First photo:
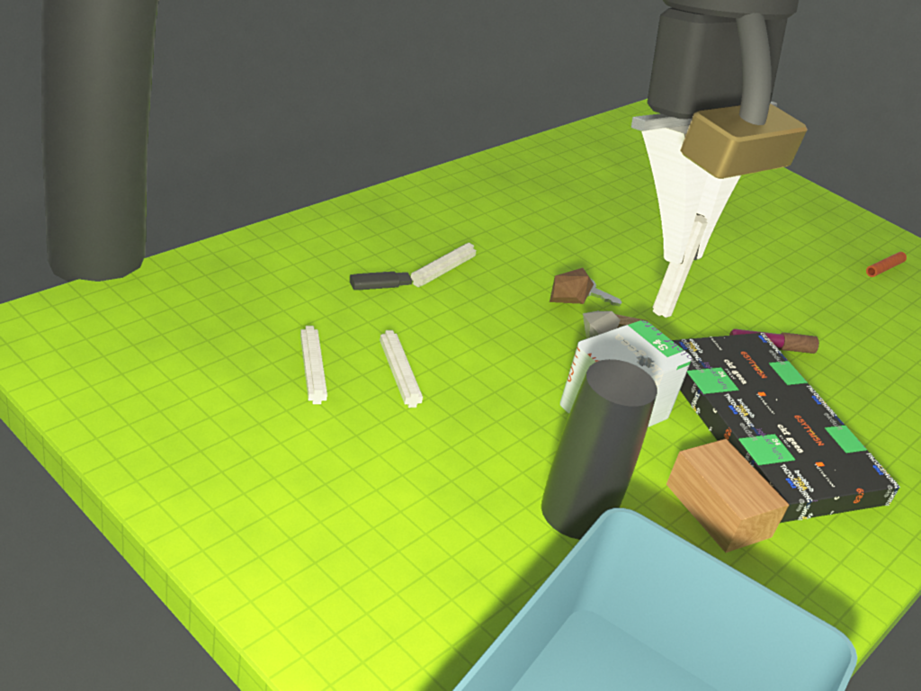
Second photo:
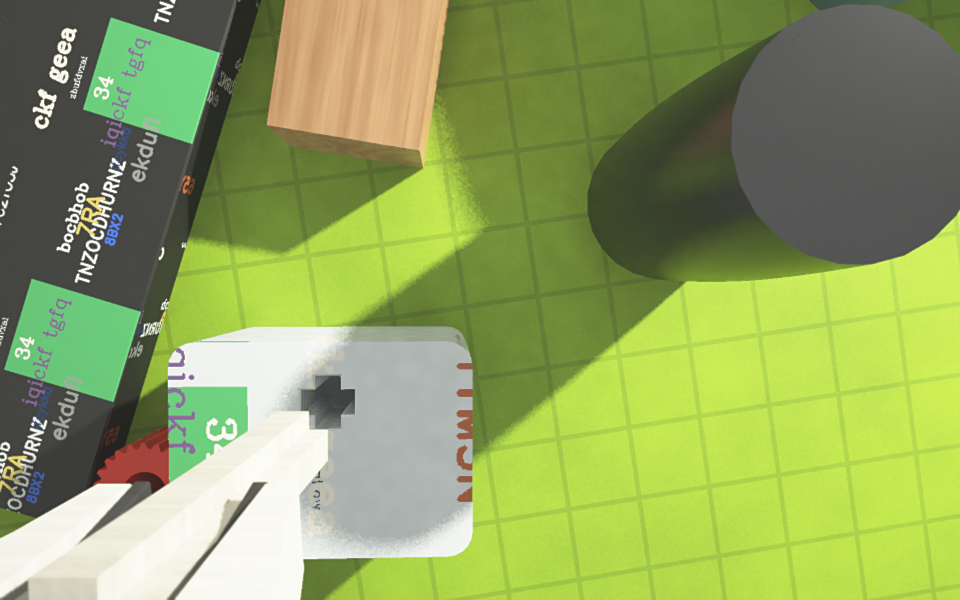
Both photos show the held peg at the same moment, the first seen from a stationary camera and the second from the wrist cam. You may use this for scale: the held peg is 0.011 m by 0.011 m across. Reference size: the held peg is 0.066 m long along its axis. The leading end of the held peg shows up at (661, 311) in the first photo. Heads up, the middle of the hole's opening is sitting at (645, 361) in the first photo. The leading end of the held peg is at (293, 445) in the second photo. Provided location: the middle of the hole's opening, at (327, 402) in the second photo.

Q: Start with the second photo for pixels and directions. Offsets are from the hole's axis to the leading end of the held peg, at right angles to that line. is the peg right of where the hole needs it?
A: yes
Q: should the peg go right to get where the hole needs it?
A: no
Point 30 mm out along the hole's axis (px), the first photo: (658, 323)
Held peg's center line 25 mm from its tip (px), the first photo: (675, 277)
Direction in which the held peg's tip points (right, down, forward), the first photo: [-0.21, 0.80, 0.57]
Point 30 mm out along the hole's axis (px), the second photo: (300, 431)
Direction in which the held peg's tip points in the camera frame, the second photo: [0.00, -0.03, 1.00]
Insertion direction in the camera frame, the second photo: [-0.05, -0.03, 1.00]
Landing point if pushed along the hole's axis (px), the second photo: (331, 403)
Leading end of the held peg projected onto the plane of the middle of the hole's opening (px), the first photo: (644, 361)
